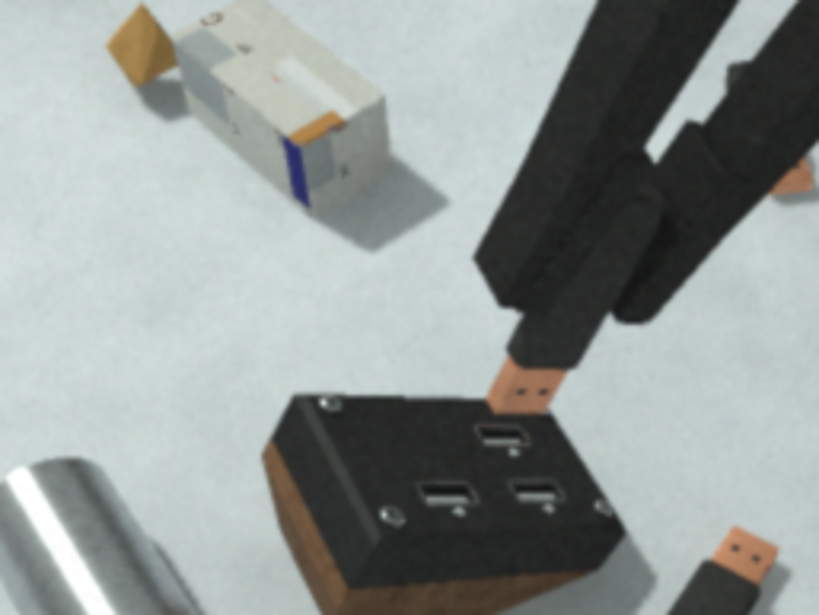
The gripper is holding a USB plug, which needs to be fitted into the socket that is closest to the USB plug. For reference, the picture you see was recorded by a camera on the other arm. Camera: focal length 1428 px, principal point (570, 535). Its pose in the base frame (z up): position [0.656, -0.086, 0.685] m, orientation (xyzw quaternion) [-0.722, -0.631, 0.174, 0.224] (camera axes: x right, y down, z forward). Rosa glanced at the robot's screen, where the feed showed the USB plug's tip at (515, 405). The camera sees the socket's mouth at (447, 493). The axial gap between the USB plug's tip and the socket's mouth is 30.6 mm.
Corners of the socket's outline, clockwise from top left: (418, 485), (466, 484), (476, 501), (428, 503)
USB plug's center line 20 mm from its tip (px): (559, 325)
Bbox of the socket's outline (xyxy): [418, 484, 476, 503]
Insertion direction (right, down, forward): [-0.48, 0.66, 0.58]
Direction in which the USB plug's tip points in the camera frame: [-0.43, 0.67, 0.60]
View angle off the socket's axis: 53°
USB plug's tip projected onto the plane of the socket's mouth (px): (446, 512)
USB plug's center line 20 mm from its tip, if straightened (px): (565, 327)
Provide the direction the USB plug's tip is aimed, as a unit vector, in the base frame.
[0.18, -0.43, -0.89]
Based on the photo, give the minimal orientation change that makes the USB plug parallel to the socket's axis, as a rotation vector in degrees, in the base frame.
[-4, 0, -1]
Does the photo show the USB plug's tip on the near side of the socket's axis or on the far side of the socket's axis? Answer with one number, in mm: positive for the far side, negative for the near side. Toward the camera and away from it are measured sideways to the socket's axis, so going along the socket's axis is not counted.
-5.7
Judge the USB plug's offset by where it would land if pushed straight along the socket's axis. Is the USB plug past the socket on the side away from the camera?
No
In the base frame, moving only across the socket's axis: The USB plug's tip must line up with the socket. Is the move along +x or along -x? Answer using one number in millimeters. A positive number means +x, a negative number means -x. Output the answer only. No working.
-5.7
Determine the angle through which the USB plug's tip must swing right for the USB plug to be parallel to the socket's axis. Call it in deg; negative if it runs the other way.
-3
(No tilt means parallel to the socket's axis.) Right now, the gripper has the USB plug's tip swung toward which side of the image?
Right
